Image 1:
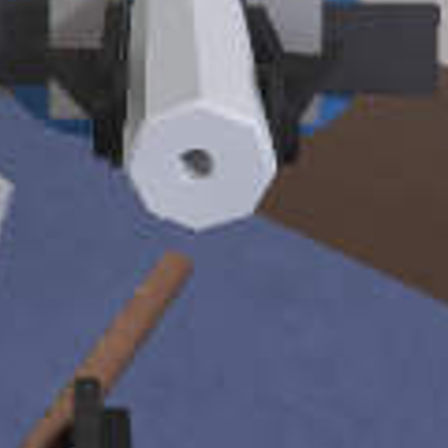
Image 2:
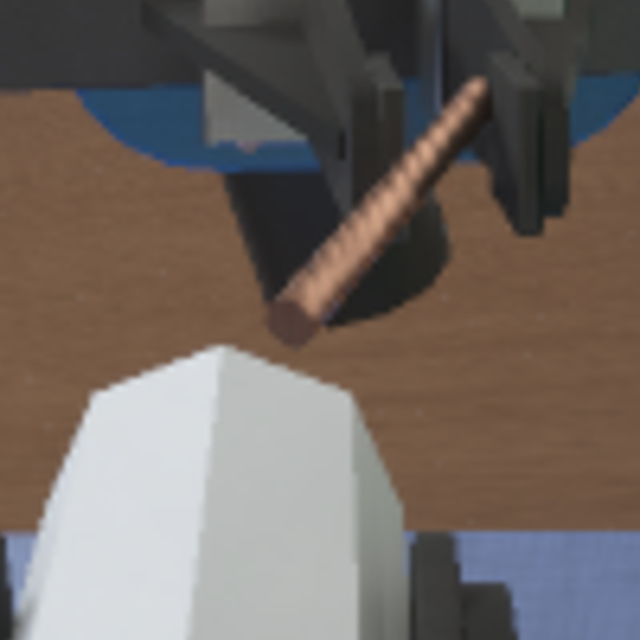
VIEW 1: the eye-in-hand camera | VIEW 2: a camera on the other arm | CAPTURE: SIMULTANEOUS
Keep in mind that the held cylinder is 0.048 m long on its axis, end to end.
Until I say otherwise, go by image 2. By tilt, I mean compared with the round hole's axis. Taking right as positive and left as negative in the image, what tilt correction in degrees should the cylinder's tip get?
23°
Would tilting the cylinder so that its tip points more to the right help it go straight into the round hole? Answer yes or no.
yes
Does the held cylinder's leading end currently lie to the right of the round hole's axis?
yes
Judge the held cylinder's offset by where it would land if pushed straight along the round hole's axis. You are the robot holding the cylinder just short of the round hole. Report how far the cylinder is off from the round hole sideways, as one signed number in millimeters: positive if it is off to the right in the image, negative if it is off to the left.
+3.1 mm
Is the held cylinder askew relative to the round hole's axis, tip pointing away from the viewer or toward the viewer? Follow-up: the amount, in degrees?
5 degrees away
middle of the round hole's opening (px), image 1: (195, 166)
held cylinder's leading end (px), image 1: (176, 265)
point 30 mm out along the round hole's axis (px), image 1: (204, 305)
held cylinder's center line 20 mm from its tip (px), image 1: (105, 365)
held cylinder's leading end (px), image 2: (289, 323)
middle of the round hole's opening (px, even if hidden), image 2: (234, 490)
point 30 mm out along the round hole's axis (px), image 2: (253, 276)
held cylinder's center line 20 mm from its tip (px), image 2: (383, 213)
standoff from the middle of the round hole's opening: 22.6 mm
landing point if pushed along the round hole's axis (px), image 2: (283, 494)
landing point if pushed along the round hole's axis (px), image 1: (173, 167)
